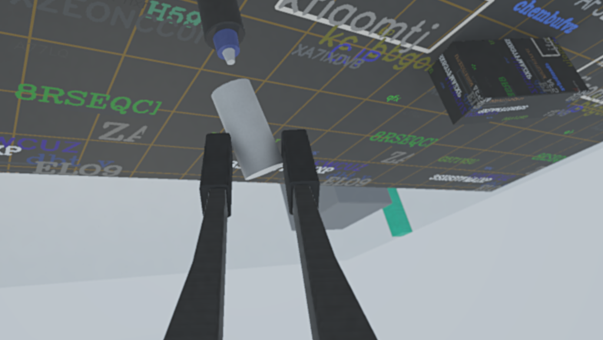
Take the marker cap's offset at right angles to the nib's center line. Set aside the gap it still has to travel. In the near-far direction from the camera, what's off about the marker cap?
It's too near the camera.

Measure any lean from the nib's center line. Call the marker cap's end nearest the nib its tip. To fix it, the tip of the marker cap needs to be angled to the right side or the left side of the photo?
It needs to be angled to the right side.

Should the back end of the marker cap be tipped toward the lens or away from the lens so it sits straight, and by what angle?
Toward the lens, 17°

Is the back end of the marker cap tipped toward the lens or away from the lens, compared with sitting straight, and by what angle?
Away from the lens, 17°

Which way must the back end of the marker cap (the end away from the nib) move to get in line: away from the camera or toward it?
Toward it

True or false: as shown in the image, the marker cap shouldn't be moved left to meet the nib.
True
